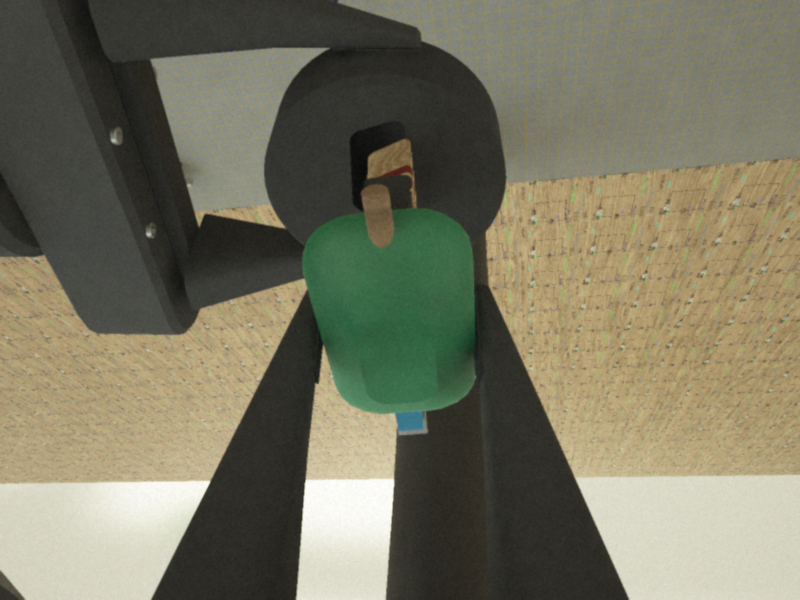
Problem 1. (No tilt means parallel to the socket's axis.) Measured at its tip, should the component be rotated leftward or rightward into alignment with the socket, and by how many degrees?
Rightward, 2°

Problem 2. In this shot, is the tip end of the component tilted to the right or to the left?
It's tilted to the left.

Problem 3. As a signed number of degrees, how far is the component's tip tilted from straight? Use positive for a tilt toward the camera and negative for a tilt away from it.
-3°

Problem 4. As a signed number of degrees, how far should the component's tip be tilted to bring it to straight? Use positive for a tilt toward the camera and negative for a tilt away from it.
+3°

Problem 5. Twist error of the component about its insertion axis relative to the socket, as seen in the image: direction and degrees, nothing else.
counterclockwise 7°

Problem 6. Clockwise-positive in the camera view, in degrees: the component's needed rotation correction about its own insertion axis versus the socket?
7°

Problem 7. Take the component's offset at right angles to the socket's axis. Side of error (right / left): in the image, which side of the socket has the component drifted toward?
Right

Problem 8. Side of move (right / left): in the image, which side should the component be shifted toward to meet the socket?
Left

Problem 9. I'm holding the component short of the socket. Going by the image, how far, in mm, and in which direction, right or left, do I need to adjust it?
5 mm, left
